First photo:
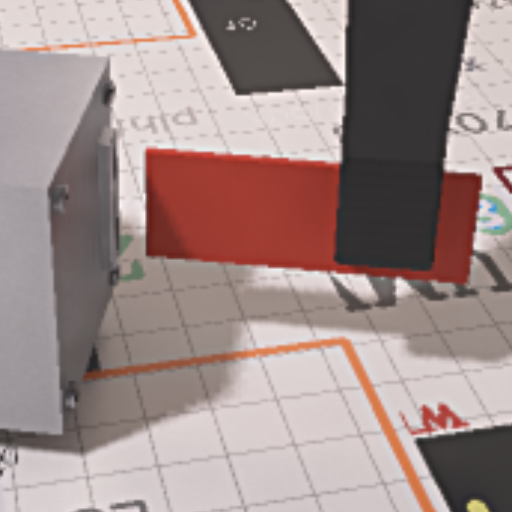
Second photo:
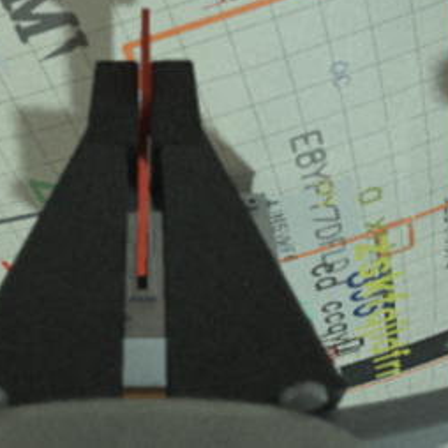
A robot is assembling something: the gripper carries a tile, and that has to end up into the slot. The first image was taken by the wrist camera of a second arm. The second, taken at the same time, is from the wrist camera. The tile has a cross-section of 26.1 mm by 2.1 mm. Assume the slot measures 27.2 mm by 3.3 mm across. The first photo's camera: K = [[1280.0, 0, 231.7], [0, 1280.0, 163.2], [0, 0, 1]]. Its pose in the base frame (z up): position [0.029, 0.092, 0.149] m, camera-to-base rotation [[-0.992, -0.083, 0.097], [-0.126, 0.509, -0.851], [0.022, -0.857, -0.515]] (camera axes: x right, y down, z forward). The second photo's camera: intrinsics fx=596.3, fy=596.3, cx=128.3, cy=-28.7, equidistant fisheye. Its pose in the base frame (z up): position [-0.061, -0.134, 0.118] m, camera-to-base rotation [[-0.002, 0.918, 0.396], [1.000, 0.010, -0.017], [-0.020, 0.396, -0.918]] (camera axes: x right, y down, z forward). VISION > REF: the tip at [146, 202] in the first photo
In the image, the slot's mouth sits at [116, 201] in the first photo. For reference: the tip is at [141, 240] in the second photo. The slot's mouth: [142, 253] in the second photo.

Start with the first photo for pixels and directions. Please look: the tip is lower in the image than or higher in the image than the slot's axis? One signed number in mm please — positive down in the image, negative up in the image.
0
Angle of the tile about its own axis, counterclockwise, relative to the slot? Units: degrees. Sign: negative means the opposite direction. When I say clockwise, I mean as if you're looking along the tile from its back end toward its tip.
0.0
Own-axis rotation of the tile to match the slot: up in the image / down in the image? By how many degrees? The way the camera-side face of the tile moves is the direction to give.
0.0°
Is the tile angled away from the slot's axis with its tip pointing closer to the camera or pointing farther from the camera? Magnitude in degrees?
0.0°
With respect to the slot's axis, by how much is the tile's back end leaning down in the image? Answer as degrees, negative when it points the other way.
-0.2
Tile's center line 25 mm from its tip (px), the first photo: [263, 212]
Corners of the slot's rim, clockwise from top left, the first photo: [116, 141], [119, 249], [116, 258], [112, 149]
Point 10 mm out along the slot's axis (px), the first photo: [162, 205]
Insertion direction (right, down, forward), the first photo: [-0.99, -0.08, 0.10]
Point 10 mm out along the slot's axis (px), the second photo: [143, 232]
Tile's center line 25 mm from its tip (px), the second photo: [143, 178]
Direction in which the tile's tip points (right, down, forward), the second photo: [0.00, 0.92, 0.40]
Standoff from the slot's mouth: 6 mm
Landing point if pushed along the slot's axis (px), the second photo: [141, 253]
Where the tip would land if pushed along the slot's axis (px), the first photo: [116, 200]
